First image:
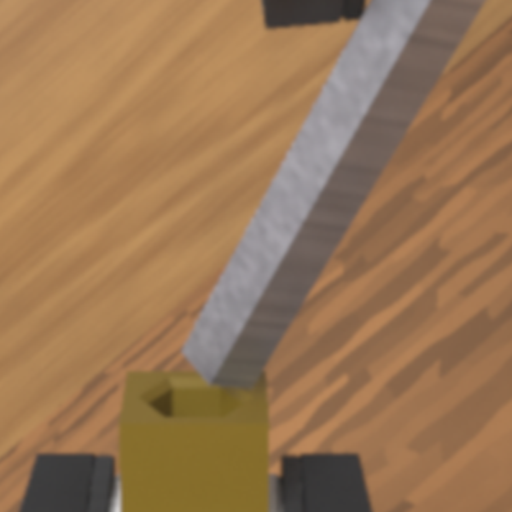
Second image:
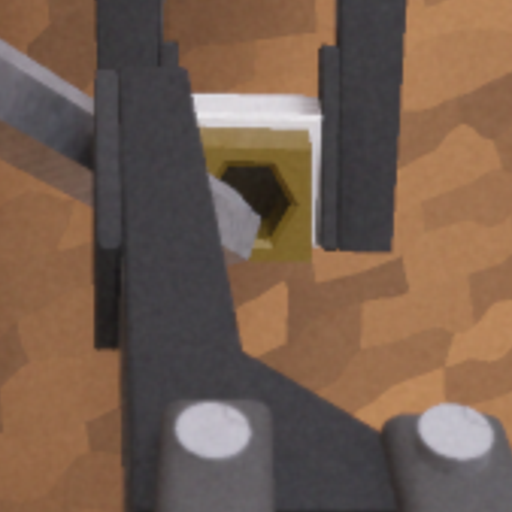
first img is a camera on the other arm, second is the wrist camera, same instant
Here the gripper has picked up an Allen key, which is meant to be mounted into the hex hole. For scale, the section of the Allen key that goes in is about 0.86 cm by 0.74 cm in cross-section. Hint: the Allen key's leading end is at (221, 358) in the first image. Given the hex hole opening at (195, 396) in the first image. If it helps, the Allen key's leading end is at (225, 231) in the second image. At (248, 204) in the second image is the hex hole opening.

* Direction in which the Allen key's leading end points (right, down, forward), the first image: [-0.36, 0.69, 0.63]
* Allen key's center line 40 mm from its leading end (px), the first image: (404, 38)
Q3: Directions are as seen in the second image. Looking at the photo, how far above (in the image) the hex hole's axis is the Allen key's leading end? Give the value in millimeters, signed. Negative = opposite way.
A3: -2.2
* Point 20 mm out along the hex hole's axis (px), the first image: (194, 190)
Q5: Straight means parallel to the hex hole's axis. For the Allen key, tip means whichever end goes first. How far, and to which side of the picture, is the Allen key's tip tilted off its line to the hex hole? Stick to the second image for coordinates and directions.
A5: 21° to the right
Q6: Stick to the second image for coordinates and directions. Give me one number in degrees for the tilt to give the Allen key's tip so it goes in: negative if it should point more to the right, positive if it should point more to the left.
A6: +21°
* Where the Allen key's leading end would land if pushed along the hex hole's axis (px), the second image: (225, 224)
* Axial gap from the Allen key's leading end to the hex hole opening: 2.9 mm
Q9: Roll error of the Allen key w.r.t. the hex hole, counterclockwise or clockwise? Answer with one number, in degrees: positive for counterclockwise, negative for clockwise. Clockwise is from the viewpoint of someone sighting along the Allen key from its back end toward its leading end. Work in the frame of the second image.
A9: +17
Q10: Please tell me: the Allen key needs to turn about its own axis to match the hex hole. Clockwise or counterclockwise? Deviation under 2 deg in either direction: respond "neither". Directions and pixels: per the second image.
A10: Clockwise
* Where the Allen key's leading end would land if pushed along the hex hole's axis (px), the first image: (221, 387)
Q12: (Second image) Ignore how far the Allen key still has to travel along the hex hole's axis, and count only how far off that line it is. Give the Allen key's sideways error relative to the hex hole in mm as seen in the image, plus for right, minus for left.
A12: -2.5 mm
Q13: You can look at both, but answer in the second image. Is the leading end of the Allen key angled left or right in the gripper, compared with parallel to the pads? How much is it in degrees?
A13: Right, 26 deg
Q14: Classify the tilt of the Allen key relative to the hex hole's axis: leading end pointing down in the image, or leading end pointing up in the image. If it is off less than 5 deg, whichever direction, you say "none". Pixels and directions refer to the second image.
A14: Down
